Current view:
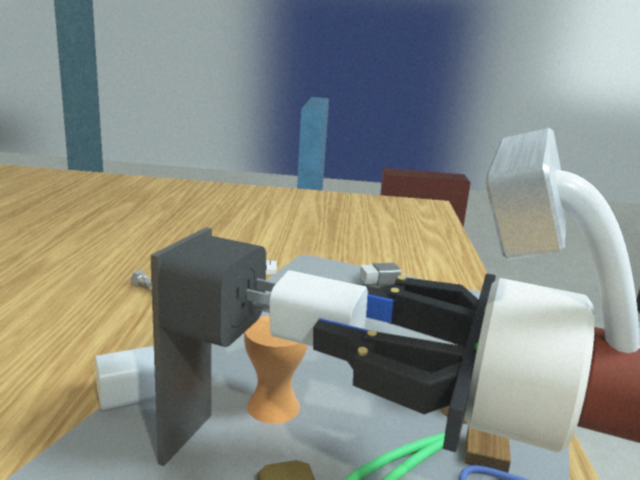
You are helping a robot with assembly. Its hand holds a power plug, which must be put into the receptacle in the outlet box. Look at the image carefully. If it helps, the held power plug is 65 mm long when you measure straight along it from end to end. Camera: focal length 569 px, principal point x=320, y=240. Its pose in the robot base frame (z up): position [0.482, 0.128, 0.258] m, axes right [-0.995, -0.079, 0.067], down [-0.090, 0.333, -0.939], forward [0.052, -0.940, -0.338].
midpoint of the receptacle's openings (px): x=242, y=297
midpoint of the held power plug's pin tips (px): x=252, y=296
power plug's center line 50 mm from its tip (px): x=333, y=315
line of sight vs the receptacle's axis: 65°
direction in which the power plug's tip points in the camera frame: [-0.93, -0.18, 0.32]
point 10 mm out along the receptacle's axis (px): x=258, y=301
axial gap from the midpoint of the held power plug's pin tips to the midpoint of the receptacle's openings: 2.3 mm
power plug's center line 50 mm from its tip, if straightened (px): x=332, y=315
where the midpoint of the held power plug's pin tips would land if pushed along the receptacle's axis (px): x=248, y=295
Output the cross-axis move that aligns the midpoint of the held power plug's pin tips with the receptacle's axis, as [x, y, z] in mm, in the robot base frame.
[2.0, 6.8, 1.4]
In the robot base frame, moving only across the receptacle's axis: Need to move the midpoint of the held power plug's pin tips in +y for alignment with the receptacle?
yes
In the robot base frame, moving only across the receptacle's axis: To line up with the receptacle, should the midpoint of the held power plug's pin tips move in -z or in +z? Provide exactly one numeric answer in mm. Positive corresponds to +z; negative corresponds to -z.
1.4
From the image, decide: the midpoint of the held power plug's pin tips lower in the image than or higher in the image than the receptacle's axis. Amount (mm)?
higher, 2.1 mm
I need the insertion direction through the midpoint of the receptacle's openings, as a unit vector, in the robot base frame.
[0.96, -0.29, 0.00]
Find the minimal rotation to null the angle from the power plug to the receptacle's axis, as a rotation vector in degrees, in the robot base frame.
[0, 0, 0]
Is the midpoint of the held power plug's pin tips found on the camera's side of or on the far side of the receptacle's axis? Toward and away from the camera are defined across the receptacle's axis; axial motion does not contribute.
far side
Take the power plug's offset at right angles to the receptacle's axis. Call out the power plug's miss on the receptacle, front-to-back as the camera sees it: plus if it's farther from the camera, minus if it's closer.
+6.9 mm
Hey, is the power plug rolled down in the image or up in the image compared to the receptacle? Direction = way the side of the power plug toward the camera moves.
down
